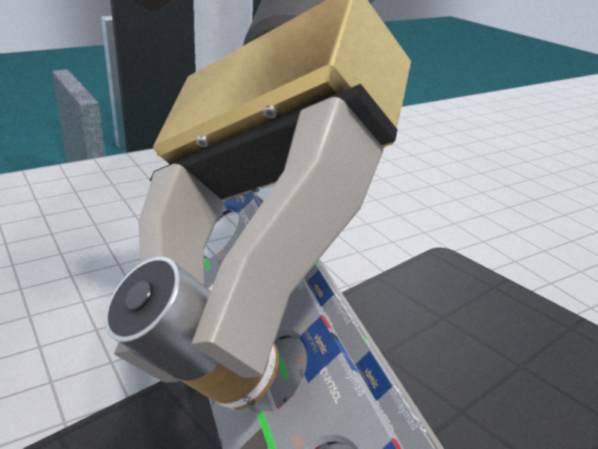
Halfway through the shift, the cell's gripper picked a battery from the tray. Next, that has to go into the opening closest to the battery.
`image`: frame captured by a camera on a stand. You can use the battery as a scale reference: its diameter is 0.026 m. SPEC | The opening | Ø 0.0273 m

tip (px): (245, 371)
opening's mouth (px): (273, 370)
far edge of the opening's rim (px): (252, 358)
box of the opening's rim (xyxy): [244, 333, 304, 409]
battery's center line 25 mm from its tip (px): (197, 337)
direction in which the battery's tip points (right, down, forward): [0.51, 0.56, 0.65]
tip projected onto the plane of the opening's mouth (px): (270, 385)
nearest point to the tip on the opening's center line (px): (249, 356)
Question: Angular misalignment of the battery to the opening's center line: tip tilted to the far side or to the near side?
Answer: far side
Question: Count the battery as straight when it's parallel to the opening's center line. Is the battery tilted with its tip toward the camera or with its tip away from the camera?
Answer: It's tilted 9° with its tip away from the camera.
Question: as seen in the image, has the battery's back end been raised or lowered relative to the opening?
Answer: it's been raised.
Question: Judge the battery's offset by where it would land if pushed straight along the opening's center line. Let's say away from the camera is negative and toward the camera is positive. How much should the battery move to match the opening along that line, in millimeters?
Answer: -2.3 mm
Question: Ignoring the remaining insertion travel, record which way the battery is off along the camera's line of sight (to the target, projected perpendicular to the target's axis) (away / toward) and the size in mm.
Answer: Toward, 2.3 mm
